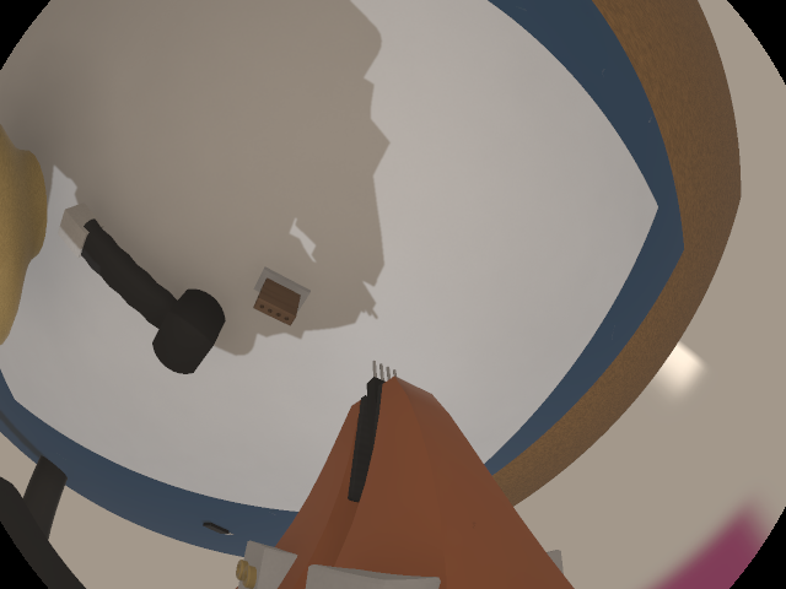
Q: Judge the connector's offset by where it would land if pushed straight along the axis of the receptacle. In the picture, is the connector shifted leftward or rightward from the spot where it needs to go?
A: It's shifted rightward.
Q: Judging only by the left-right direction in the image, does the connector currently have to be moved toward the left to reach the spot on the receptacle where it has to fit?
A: Yes
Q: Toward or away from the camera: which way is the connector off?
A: Away from the camera
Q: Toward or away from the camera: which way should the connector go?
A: Toward the camera
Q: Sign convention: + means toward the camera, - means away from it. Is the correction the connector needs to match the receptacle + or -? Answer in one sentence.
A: The correction is +.
